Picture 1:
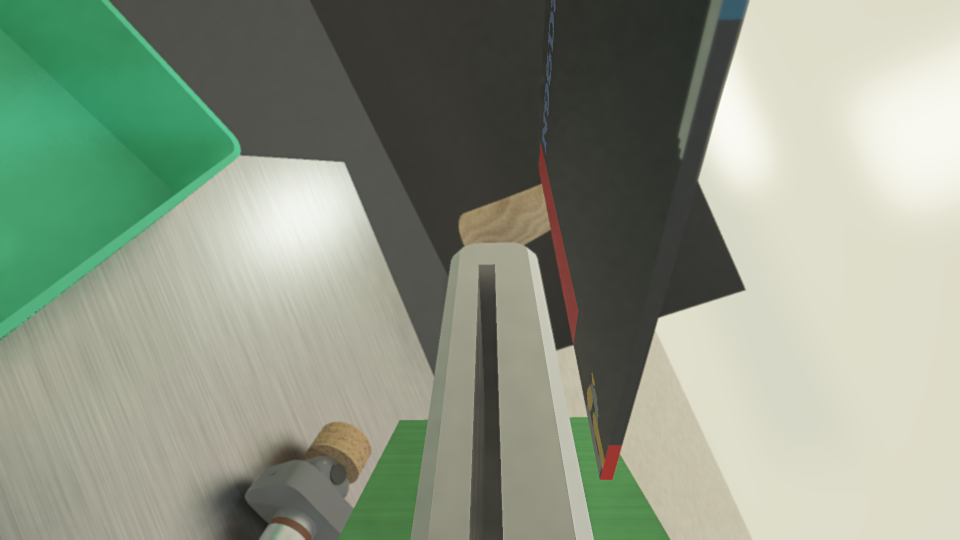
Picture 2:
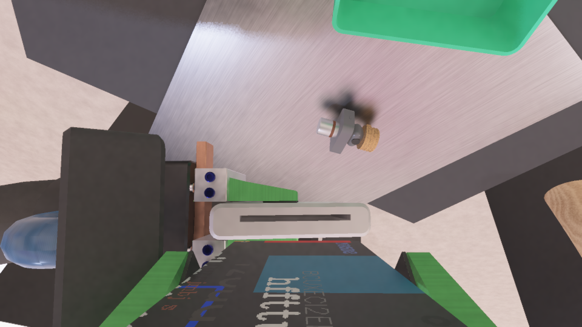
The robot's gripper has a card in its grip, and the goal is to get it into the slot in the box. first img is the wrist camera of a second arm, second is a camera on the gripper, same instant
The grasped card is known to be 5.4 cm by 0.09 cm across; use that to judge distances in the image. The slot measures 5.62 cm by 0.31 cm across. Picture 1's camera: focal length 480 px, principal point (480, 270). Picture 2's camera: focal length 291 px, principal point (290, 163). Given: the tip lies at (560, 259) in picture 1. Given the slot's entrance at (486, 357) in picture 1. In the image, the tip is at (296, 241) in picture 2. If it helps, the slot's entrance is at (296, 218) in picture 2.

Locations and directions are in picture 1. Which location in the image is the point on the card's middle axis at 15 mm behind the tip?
(572, 135)

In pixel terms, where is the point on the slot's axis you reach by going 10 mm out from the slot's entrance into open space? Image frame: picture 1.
(484, 296)

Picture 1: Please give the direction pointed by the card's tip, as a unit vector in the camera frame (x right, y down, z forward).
[0.02, 0.79, 0.61]

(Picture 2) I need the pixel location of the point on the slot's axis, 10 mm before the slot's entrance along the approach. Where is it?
(300, 219)

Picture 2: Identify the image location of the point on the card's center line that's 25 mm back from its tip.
(296, 253)

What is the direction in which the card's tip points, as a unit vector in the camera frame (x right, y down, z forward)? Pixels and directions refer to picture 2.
[0.02, 0.10, 1.00]

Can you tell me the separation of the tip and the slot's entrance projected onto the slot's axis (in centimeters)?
1.66

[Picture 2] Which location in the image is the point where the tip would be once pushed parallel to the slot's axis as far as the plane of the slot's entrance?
(291, 236)

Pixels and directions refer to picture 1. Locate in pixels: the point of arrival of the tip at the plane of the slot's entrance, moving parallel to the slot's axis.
(554, 370)

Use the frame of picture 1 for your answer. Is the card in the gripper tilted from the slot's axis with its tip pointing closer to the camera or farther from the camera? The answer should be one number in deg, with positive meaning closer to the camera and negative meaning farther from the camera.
-10

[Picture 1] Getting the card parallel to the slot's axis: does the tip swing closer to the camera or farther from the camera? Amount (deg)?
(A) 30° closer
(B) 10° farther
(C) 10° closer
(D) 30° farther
C

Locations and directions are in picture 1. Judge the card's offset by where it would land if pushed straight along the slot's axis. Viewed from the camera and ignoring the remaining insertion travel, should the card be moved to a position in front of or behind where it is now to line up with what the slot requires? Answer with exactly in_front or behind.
behind

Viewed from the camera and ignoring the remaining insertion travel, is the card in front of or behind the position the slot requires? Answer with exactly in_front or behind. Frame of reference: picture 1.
in_front
